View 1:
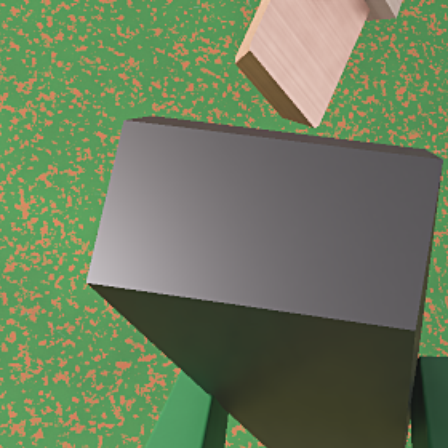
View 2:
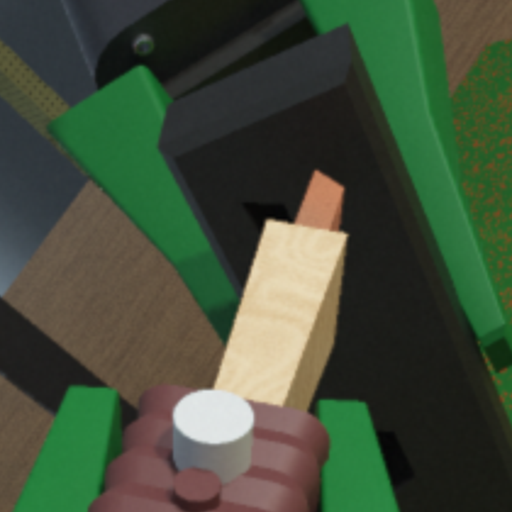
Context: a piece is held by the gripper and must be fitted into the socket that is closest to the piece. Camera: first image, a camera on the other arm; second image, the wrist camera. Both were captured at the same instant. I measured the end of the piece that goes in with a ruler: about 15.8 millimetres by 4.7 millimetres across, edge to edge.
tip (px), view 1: (271, 91)
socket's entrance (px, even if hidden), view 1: (344, 221)
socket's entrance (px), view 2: (281, 241)
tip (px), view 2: (326, 214)
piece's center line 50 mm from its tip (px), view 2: (254, 416)
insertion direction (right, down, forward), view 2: [0.03, -0.63, 0.78]
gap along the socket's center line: 13 mm
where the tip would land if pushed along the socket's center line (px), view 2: (325, 179)
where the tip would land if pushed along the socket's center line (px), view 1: (252, 184)
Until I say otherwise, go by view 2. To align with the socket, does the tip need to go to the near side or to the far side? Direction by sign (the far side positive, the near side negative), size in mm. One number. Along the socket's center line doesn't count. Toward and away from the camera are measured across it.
11
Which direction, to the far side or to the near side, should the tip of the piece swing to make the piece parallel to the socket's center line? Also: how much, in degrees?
far side, 5 degrees
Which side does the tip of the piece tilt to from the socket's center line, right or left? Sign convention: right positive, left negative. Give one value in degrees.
11
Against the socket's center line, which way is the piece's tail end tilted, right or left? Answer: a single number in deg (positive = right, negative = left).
-11
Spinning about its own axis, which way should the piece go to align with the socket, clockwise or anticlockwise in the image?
It should go anticlockwise.
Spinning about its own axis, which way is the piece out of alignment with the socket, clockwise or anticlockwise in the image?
It's out clockwise.
